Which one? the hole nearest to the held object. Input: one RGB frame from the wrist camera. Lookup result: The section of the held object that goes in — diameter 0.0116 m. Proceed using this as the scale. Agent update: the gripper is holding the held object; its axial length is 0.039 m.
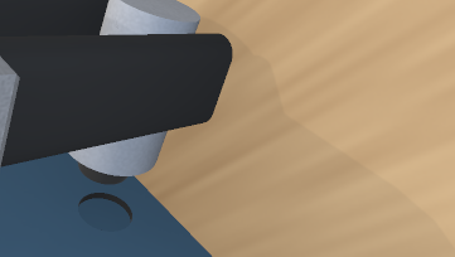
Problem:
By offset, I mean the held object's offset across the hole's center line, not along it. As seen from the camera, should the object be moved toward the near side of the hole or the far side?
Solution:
near

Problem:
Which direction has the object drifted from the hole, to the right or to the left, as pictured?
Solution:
It has drifted to the left.

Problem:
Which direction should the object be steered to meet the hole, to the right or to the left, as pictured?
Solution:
It should be steered to the right.
